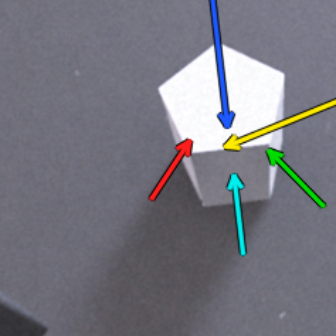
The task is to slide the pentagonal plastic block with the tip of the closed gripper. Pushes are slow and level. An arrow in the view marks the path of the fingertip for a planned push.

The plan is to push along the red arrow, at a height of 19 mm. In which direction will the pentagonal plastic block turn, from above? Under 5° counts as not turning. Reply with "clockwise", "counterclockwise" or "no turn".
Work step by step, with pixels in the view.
The push goes from (151, 198) to (189, 141).
In the view, it goes mostly up.
The center of mass is at (228, 133). Projected to the push's height, it's at (229, 137).
The push's line passes left of the center of mass.
Pushing up, left of the center of mass, turns it clockwise.
Answer: clockwise
